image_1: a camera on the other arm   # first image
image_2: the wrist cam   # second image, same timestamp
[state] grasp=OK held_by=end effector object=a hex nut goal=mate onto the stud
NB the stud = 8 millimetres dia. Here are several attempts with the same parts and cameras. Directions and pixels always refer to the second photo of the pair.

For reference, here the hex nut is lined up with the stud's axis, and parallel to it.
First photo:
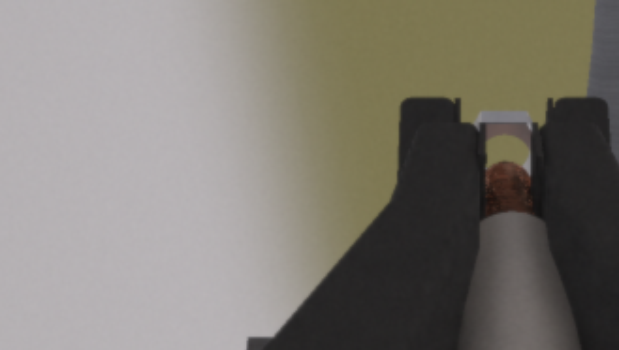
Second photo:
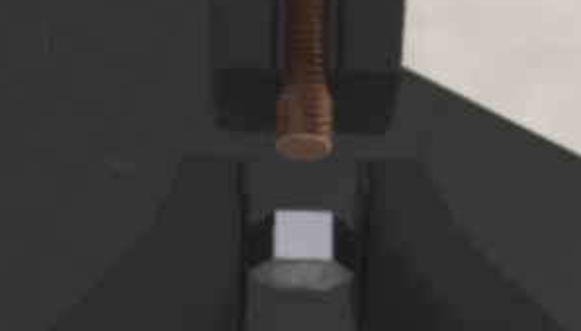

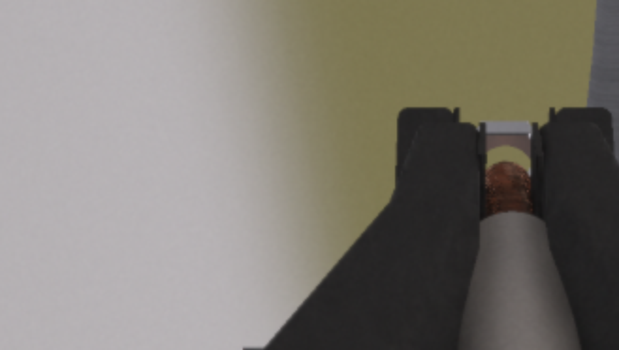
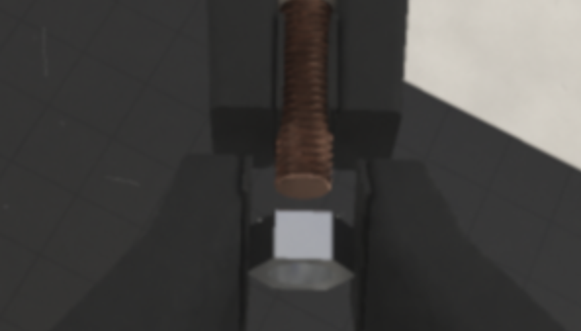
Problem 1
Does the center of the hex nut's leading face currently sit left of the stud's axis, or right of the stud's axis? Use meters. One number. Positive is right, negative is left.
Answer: 0.0000

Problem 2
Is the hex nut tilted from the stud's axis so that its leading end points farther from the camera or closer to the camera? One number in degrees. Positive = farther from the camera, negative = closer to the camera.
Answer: 0

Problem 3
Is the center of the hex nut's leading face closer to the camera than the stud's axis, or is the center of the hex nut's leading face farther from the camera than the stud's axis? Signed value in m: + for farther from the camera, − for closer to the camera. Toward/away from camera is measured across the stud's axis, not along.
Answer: 0.0000

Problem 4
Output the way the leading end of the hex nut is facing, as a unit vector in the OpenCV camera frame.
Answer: [0.03, -0.94, 0.34]

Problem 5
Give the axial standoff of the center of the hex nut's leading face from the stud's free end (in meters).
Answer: 0.0056 m

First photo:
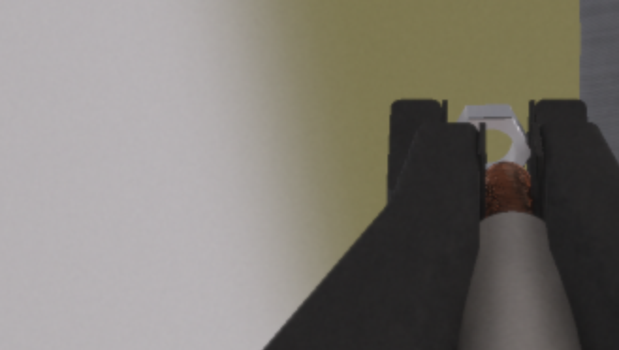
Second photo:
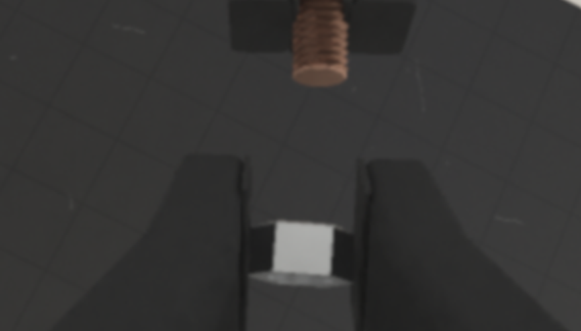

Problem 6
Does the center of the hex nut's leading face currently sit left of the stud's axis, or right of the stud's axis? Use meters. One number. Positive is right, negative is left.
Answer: -0.0020

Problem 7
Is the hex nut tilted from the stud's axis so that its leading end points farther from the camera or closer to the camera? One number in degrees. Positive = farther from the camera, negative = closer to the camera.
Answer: -3

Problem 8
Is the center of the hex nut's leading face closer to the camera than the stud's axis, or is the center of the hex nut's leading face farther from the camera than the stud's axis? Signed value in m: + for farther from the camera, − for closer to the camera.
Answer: -0.0024

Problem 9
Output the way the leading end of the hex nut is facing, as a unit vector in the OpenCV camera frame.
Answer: [0.08, -0.98, 0.16]

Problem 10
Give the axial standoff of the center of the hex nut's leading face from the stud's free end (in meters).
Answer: 0.0226 m
